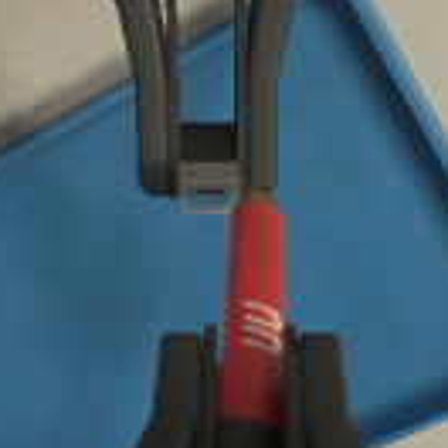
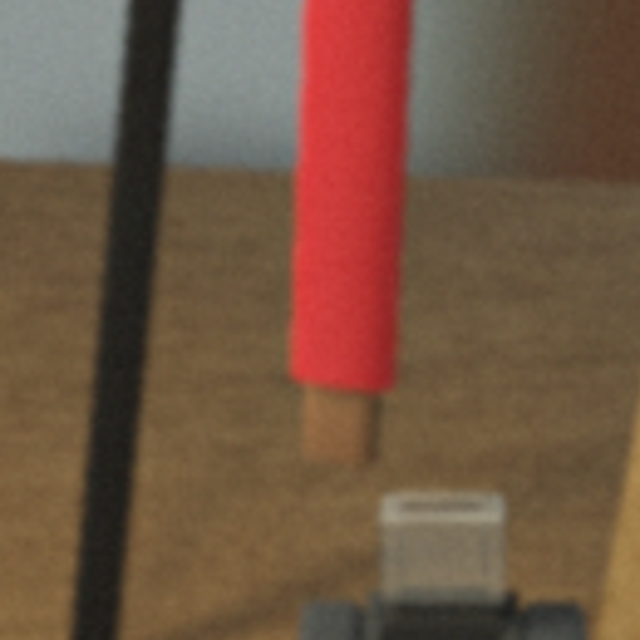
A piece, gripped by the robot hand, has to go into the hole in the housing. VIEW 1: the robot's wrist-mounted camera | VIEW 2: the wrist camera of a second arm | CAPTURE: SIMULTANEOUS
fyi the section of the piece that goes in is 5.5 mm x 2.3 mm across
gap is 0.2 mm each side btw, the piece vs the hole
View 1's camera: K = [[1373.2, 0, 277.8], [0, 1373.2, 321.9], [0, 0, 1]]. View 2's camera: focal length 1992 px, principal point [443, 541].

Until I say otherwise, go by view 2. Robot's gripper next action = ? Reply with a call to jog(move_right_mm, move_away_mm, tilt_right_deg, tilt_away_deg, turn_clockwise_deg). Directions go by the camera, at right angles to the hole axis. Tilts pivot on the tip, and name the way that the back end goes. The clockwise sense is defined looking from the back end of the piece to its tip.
jog(7.3, 1.8, -3, 1, -20)
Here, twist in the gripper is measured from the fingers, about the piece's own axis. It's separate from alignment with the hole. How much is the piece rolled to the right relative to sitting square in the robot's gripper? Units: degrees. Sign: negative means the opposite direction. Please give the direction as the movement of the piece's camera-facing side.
-20
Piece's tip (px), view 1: [259, 198]
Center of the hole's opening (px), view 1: [208, 199]
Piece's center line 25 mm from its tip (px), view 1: [256, 278]
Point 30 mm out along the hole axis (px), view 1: [210, 300]
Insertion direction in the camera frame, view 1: [-0.05, -0.51, 0.86]
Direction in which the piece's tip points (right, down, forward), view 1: [0.00, -0.49, 0.87]
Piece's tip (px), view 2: [340, 458]
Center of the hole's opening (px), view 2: [443, 505]
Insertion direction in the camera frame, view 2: [0.00, 0.95, 0.31]
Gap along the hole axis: 4.1 mm
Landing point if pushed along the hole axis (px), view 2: [341, 513]
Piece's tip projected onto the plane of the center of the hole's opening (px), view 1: [258, 186]
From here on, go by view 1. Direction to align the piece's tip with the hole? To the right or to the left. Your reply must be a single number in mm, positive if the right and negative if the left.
-7.3
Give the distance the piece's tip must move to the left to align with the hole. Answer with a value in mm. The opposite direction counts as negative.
7.3
